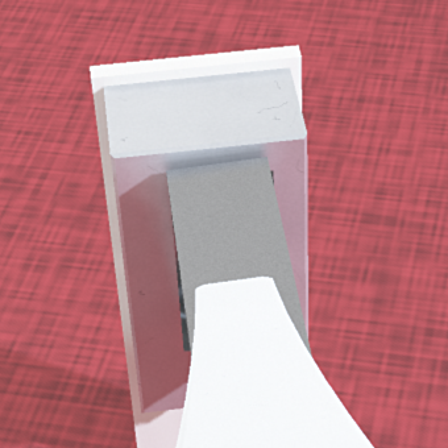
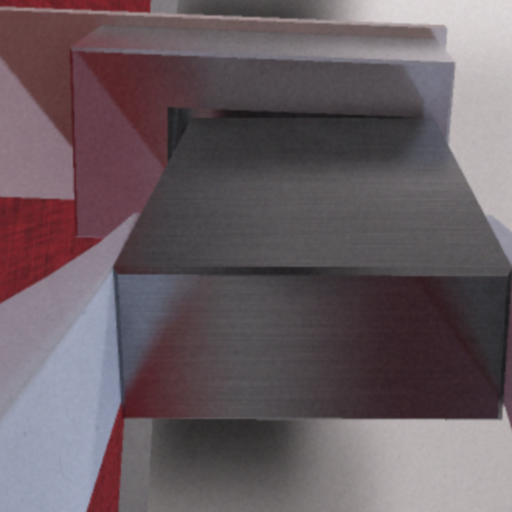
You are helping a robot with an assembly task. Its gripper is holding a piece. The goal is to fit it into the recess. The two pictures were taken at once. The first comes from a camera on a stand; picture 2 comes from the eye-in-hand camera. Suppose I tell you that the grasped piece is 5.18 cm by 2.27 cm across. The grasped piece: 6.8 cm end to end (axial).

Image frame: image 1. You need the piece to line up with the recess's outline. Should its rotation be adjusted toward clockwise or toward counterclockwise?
It should be adjusted toward clockwise.
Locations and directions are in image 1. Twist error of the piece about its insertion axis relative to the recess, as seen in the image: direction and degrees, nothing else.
counterclockwise 2°
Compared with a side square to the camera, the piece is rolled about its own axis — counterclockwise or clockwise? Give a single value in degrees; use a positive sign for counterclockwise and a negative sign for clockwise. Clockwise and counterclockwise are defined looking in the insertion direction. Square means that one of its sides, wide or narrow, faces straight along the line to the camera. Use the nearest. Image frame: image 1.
-3
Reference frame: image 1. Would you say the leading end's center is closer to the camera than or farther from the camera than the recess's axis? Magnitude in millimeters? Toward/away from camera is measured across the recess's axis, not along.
closer, 5 mm
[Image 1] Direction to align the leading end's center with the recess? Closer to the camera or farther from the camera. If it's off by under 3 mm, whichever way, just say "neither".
farther
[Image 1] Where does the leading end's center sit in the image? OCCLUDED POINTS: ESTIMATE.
[225, 250]
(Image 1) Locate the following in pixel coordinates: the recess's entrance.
[226, 265]
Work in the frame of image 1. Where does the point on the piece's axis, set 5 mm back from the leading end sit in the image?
[228, 264]
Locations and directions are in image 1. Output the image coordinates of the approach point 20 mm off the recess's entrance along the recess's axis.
[236, 321]
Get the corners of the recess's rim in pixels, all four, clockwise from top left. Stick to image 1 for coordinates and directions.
[168, 181], [273, 170], [277, 341], [183, 351]
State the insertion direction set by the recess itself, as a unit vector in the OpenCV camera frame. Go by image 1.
[-0.11, -0.70, 0.70]
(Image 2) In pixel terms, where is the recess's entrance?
[288, 164]
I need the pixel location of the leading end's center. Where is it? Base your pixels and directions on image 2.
[313, 166]
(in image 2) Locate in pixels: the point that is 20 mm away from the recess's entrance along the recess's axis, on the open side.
[284, 200]
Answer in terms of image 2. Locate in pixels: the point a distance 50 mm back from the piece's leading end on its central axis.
[312, 281]
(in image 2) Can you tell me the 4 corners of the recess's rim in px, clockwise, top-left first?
[167, 107], [411, 117], [404, 218], [167, 209]
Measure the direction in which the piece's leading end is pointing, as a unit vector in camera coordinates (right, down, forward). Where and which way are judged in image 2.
[0.00, -0.22, 0.97]
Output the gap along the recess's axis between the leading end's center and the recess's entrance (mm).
1 mm
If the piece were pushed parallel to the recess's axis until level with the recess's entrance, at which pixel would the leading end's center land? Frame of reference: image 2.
[313, 164]
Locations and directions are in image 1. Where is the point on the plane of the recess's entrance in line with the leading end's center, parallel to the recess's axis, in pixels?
[225, 247]
